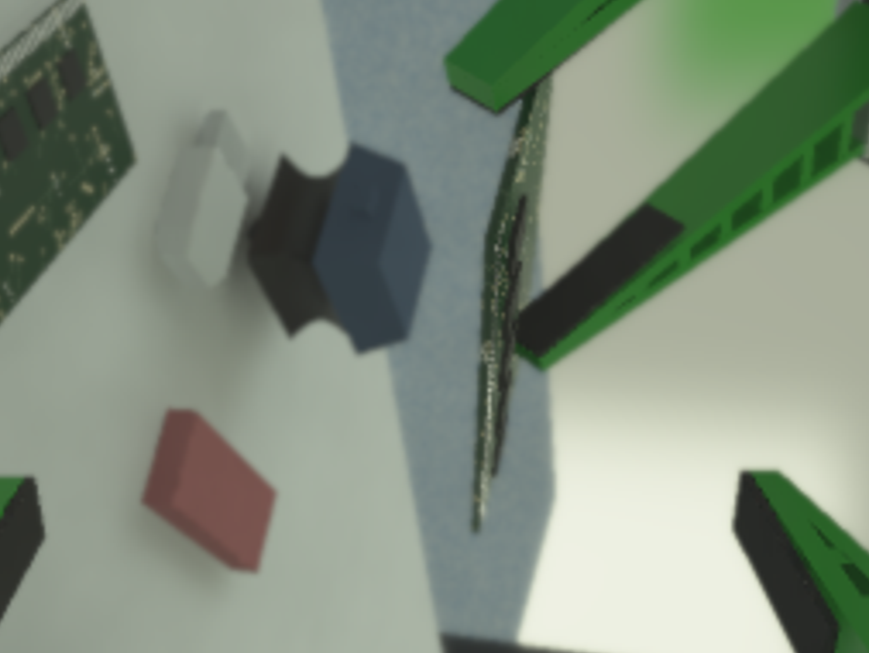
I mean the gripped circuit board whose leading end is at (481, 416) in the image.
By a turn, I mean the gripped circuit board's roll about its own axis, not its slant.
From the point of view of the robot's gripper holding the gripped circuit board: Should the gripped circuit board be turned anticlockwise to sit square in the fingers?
No

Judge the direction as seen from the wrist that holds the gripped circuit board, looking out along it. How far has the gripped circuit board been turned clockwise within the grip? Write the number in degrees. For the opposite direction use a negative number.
-10
